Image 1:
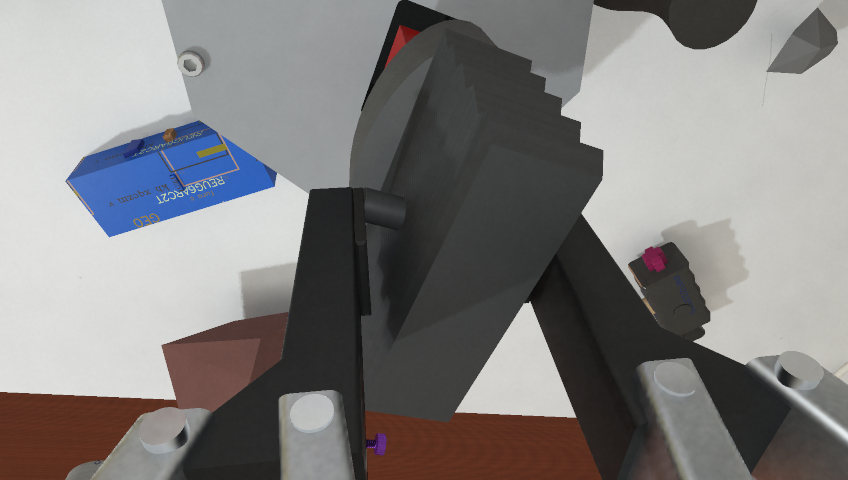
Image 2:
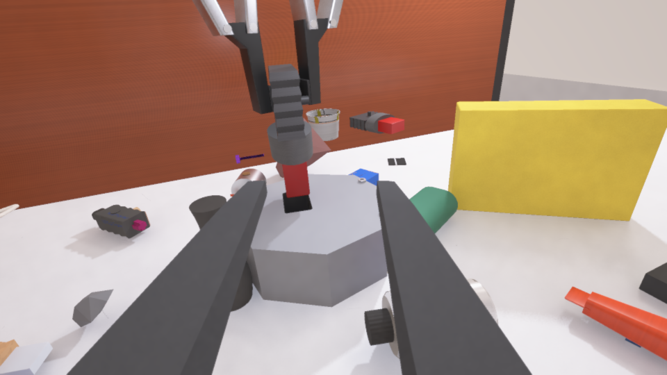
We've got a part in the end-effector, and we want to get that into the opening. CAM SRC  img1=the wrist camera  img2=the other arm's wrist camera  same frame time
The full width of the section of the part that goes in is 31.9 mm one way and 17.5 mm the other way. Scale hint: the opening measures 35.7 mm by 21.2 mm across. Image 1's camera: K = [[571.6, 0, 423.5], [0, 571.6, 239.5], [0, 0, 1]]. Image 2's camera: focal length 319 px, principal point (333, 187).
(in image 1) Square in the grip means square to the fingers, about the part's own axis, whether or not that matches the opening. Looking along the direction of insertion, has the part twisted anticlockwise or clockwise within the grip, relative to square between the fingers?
clockwise
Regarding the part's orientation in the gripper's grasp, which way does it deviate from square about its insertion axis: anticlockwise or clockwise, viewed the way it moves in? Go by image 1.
Clockwise
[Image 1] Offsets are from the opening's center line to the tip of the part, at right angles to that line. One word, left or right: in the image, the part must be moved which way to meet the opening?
right
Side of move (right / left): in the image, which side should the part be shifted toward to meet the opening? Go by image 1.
Right
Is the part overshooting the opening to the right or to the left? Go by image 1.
left
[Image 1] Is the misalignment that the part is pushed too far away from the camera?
Yes
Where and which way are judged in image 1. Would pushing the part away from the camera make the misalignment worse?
Yes
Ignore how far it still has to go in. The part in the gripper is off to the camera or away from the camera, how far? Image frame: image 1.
Away from the camera, 1 mm.
